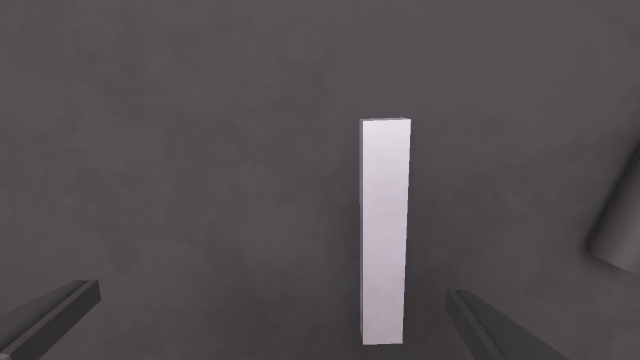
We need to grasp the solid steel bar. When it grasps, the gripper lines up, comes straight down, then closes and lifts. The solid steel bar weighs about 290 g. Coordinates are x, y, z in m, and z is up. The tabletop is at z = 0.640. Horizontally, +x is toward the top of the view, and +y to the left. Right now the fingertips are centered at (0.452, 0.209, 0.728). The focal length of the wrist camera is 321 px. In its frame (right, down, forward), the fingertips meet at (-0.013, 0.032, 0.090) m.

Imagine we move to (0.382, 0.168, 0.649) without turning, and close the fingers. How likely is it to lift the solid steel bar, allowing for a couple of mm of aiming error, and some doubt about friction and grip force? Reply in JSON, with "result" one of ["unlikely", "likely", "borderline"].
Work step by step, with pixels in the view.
Open fingertips: (284, 317) and (451, 321)
Their height above the table: 0.009 m
Way in: clear.
The fingers overlap it by 0.004 m from their tips.
Width at the pads: 0.022 m
Once gripped, the pads press on it head-on.
Weight: about 290 g
Center of mass: (382, 237), 0.050 m horizontally from the middle of where it's gripped
The pads can hold that.
Answer: {"result": "likely"}

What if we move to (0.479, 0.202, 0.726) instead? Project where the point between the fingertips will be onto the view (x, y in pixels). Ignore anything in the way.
(295, 201)

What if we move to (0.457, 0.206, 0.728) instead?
(285, 278)

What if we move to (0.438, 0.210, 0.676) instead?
(287, 253)

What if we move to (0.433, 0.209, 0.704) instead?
(284, 301)

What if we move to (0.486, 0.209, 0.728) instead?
(269, 179)

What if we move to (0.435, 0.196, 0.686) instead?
(319, 269)
